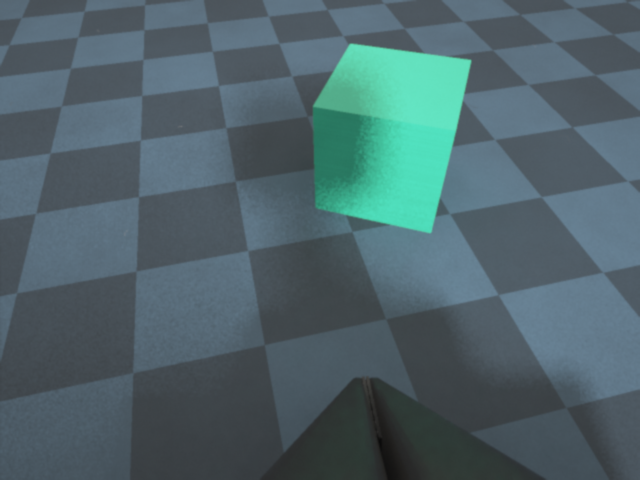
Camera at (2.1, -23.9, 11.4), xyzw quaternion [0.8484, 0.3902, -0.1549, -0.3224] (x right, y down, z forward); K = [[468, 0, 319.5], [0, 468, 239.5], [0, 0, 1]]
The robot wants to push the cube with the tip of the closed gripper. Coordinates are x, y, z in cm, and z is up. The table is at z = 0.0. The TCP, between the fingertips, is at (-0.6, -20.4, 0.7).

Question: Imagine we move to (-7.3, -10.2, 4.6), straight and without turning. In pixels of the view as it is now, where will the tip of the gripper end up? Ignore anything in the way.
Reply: (449, 19)

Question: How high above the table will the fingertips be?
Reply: 4.6 cm

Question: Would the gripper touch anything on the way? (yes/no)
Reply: yes

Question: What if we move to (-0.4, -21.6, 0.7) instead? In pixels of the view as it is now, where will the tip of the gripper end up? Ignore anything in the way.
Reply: (330, 451)
